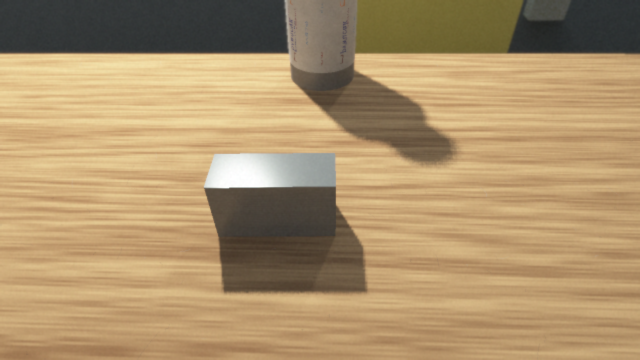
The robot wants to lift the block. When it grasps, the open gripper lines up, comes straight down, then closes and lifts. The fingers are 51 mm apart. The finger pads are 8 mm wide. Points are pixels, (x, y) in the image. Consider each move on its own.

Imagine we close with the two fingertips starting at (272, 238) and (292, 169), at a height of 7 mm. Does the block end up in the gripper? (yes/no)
yes

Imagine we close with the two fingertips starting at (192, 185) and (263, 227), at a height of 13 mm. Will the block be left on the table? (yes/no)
yes

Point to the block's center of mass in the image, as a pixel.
(275, 195)

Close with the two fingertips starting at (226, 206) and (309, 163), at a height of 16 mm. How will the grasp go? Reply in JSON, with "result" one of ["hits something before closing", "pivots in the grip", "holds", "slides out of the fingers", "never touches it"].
{"result": "hits something before closing"}

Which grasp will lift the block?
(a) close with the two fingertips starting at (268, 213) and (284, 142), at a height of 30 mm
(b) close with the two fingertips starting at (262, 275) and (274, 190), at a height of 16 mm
(a)

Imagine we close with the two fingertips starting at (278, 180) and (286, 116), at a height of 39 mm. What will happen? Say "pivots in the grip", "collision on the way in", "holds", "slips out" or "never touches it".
never touches it

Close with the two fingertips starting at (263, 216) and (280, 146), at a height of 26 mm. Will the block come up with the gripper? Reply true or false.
true

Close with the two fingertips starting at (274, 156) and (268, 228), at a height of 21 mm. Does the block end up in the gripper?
Yes

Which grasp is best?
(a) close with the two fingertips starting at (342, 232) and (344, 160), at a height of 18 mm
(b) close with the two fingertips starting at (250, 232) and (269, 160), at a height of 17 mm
(b)

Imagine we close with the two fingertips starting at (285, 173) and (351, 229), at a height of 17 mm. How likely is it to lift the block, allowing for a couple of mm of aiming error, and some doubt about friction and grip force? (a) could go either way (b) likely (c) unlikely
a
